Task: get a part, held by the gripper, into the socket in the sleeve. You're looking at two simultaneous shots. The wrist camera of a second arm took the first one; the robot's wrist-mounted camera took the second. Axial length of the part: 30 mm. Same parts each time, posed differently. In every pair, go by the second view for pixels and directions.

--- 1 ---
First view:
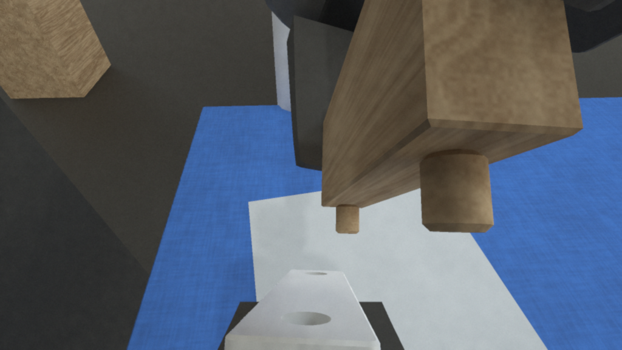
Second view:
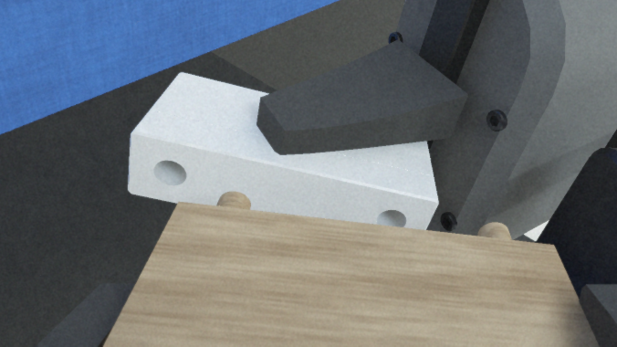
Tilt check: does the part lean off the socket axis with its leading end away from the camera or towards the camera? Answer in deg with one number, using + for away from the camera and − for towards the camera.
0

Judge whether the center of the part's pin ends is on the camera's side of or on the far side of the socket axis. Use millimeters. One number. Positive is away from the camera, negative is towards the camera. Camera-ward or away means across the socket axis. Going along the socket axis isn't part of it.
-8

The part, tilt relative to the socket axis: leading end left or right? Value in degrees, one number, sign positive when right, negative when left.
0

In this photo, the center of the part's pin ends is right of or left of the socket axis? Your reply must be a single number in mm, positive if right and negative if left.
16

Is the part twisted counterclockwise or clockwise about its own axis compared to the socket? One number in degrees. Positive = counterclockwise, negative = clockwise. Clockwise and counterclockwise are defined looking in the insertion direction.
7

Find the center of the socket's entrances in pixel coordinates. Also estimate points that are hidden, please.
(284, 197)

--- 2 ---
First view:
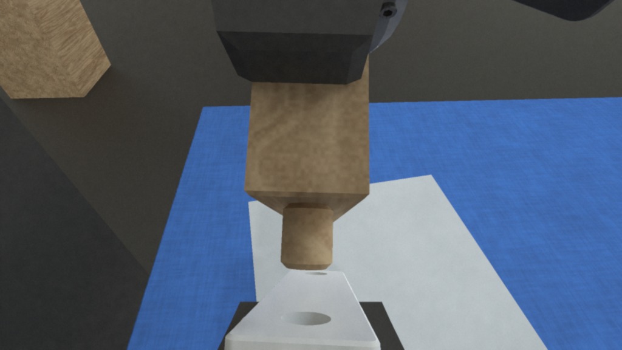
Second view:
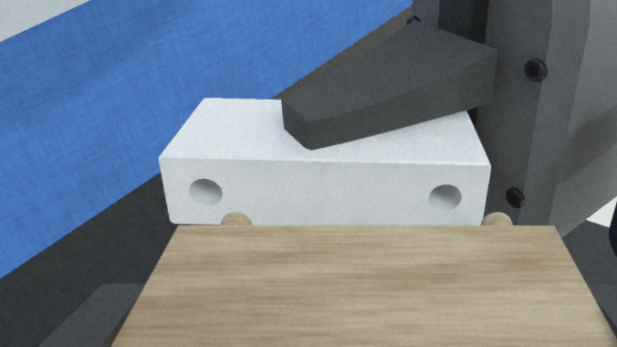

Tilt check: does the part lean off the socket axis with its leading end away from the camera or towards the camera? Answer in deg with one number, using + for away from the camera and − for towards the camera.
0

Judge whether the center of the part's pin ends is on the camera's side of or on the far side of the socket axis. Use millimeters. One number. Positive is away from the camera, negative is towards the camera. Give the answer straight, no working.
0

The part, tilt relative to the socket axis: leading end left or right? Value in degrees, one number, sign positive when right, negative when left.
0

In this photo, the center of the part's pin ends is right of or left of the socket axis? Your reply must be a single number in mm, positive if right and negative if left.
8

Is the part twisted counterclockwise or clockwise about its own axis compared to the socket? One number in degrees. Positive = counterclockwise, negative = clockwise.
2

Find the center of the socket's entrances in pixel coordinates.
(325, 195)

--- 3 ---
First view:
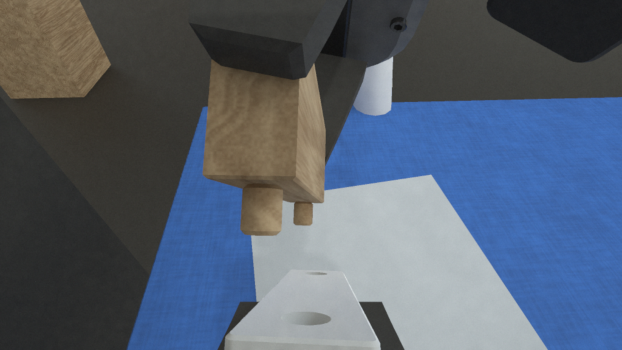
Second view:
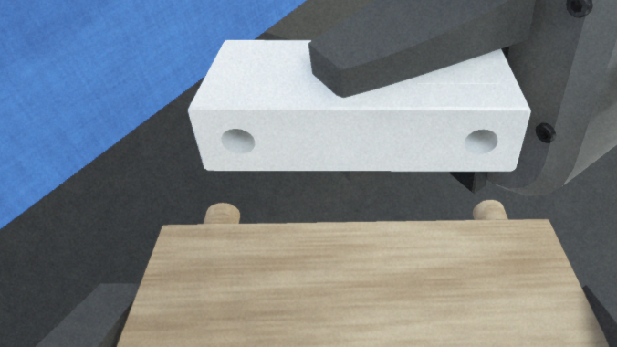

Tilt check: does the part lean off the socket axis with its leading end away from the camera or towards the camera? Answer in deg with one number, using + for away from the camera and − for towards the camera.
0

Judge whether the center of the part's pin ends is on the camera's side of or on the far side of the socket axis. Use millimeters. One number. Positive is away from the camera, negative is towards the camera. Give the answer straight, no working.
5

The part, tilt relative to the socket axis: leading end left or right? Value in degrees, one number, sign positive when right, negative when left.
-4

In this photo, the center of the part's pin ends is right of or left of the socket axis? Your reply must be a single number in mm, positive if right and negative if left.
0

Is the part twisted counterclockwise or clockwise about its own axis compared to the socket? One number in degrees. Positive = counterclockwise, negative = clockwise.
-3

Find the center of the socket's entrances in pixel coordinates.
(359, 141)

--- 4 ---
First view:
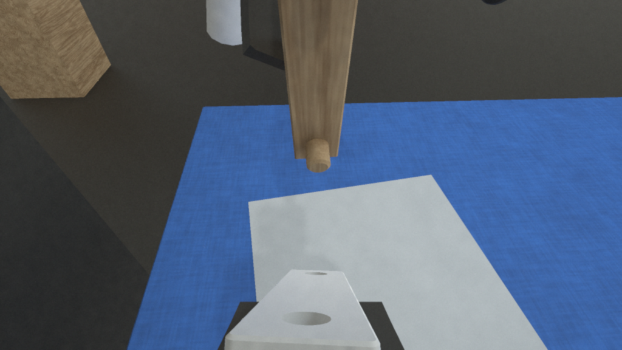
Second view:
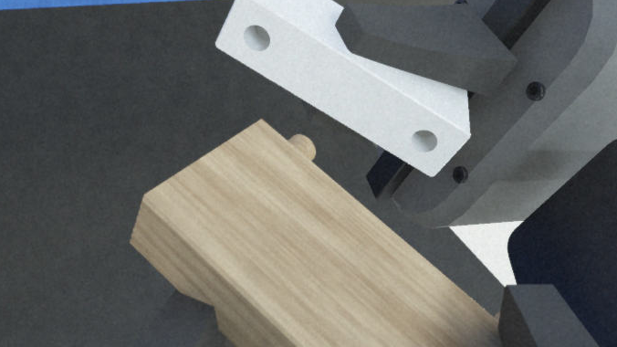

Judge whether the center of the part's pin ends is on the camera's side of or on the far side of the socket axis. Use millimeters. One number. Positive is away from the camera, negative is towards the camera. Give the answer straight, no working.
5

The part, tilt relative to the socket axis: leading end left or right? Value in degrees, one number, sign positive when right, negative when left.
18

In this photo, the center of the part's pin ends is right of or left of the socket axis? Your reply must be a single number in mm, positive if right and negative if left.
19

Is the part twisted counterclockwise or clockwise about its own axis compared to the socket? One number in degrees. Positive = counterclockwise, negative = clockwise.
2

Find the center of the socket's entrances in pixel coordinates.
(342, 91)

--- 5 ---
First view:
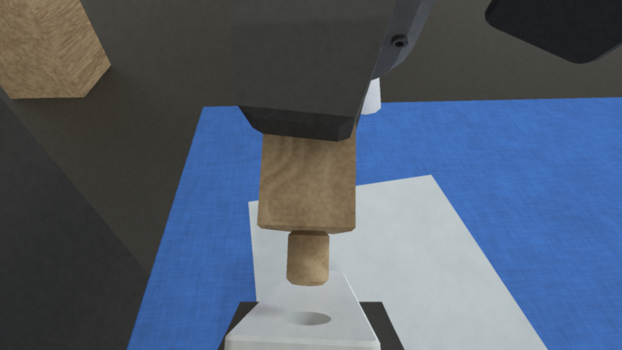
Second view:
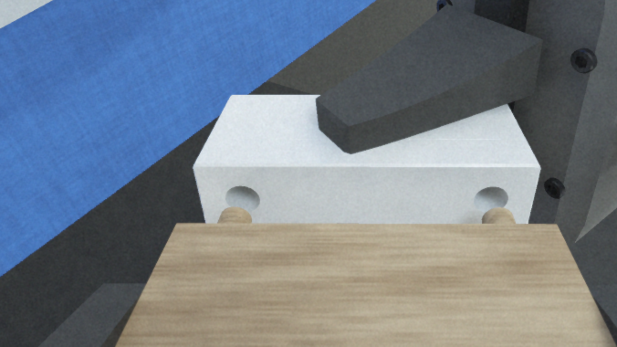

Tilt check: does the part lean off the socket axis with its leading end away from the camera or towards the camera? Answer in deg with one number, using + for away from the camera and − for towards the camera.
0

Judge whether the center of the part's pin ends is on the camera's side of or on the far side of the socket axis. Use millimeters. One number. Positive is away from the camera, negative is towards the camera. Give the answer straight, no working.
0

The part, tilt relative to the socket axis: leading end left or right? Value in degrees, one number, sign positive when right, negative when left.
0

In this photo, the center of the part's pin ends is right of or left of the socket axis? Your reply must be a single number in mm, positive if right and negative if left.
0

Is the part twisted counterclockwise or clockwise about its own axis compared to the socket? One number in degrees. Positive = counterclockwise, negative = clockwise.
0

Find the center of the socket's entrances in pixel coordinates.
(366, 199)
